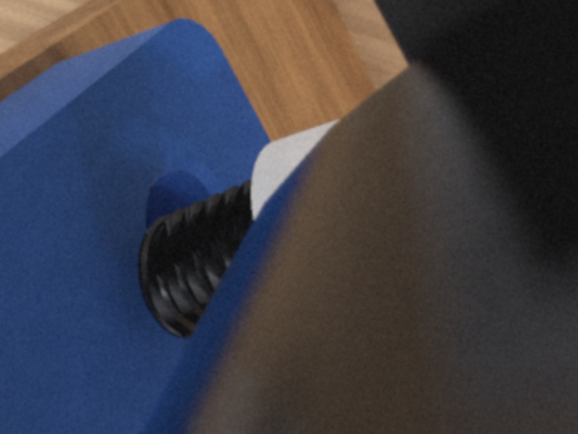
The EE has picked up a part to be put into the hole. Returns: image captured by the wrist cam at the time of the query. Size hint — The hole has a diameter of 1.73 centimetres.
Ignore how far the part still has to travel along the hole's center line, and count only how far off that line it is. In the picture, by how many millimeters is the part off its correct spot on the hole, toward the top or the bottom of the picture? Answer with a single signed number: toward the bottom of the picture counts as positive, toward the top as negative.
+5.5 mm

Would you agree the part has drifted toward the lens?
Yes

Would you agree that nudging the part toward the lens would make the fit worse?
Yes

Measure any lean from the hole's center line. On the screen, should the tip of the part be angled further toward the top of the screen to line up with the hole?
Yes

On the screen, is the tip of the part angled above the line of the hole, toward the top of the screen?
No

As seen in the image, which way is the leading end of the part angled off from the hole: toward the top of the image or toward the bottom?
bottom
